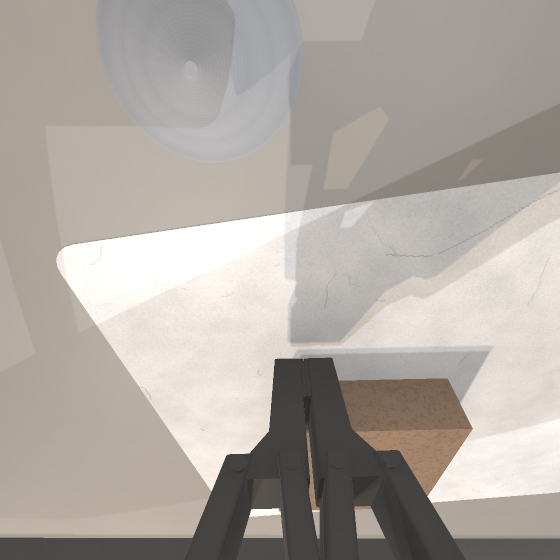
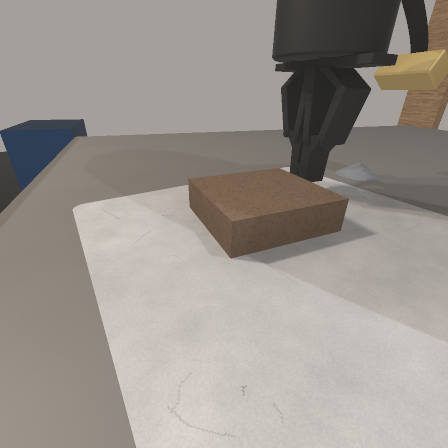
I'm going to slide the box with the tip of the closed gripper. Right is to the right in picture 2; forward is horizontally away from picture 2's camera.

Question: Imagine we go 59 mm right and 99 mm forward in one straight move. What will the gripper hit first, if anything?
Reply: Nothing
